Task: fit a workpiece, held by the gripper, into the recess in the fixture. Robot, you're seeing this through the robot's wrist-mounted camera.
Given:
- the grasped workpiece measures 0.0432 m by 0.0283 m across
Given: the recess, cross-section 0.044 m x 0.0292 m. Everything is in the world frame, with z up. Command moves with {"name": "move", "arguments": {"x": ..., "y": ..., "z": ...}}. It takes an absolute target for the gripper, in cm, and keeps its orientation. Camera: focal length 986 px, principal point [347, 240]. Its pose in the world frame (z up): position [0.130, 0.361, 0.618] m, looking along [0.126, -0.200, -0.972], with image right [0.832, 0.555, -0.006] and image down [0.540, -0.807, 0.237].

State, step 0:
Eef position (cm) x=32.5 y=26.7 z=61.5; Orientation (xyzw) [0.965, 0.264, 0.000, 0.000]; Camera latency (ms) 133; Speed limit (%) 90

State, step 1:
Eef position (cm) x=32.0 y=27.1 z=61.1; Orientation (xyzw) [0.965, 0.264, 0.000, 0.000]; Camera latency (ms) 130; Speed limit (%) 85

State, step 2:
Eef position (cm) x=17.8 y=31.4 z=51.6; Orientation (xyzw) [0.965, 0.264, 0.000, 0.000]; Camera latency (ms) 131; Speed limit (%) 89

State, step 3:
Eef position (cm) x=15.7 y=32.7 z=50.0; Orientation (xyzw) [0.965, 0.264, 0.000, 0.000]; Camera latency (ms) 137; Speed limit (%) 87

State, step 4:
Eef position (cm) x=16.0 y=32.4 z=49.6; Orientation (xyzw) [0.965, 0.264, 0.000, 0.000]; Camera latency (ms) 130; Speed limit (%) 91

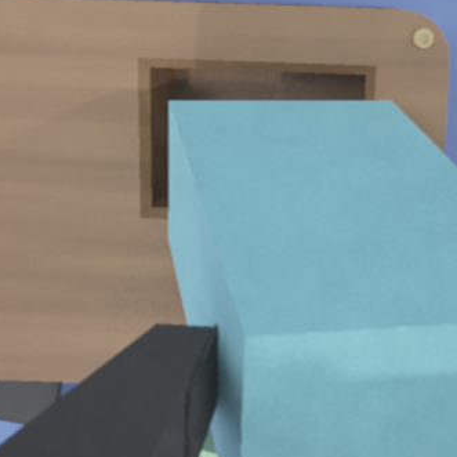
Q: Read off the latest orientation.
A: [0.965, 0.264, 0.000, 0.000]
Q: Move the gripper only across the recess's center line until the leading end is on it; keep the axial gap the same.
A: {"name": "move", "arguments": {"x": 15.3, "y": 32.4, "z": 49.6}}
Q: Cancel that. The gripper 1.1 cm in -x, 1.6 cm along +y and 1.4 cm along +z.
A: {"name": "move", "arguments": {"x": 14.9, "y": 34.0, "z": 51.0}}
